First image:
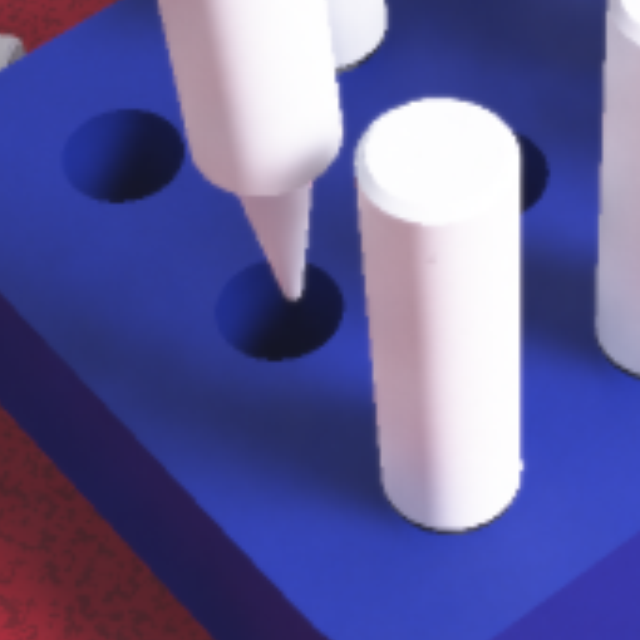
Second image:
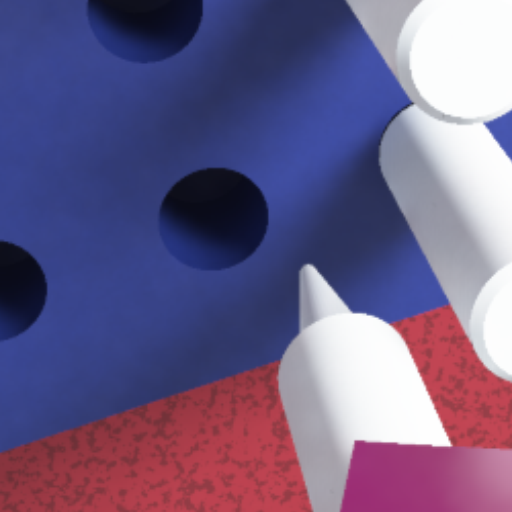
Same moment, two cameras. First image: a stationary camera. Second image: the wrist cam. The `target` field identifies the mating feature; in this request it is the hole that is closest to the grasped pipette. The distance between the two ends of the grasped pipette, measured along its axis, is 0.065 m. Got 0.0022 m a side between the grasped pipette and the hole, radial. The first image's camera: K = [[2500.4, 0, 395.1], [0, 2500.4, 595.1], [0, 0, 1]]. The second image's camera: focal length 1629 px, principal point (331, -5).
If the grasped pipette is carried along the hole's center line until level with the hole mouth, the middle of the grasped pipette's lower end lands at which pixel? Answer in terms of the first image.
(303, 378)

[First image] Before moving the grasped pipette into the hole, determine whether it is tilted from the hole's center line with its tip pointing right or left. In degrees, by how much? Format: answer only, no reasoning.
2 degrees right

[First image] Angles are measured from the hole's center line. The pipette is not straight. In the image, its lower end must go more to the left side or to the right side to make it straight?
left

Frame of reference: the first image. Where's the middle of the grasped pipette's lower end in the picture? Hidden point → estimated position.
(292, 291)

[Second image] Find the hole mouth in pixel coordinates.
(213, 219)

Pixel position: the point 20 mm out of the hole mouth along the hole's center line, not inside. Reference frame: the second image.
(231, 295)

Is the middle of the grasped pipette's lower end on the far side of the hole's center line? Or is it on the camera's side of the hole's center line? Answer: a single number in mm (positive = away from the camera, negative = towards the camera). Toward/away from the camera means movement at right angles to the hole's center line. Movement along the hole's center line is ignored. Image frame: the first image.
-8.8

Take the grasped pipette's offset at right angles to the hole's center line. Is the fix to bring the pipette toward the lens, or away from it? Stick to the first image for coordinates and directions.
Away from the lens, 8.8 mm.

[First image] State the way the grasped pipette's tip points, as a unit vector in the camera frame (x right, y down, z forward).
[0.07, 0.50, 0.86]

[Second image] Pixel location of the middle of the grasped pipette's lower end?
(307, 271)

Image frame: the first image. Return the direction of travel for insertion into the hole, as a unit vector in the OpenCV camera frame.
[0.04, 0.53, 0.85]

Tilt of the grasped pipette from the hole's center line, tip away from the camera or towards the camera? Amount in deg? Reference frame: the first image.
1 degree away

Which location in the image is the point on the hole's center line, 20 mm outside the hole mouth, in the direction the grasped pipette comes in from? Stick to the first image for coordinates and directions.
(260, 171)

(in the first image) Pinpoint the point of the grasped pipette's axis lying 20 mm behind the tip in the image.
(267, 148)

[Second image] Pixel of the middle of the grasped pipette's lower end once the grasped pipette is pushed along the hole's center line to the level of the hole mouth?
(290, 223)

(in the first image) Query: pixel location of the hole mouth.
(279, 309)

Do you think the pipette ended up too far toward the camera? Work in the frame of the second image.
No

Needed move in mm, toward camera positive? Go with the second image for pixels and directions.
3.2 mm
